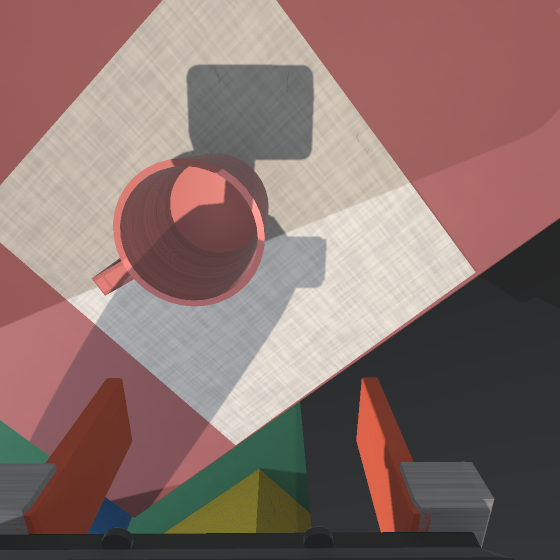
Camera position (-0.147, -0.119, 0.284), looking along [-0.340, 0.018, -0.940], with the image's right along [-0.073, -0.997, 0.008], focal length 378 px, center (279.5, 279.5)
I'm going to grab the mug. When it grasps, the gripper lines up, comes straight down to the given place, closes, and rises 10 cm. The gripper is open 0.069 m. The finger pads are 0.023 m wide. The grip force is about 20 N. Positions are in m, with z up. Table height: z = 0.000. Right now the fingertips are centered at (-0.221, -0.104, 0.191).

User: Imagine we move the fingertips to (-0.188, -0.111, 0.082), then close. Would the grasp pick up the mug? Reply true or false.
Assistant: true

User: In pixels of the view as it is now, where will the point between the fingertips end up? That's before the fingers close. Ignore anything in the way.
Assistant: (267, 225)

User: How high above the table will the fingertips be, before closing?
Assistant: 0.082 m

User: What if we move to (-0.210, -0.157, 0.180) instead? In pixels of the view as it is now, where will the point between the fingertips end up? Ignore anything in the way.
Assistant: (411, 346)

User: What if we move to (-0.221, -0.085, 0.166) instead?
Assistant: (197, 368)

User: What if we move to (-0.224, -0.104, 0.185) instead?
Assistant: (246, 405)

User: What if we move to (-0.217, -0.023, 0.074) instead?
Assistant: (123, 282)

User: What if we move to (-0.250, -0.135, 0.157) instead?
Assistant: (335, 408)

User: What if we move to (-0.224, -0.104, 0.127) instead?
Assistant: (255, 324)

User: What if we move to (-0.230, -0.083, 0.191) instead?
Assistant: (181, 438)

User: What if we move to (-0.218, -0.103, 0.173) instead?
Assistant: (246, 369)
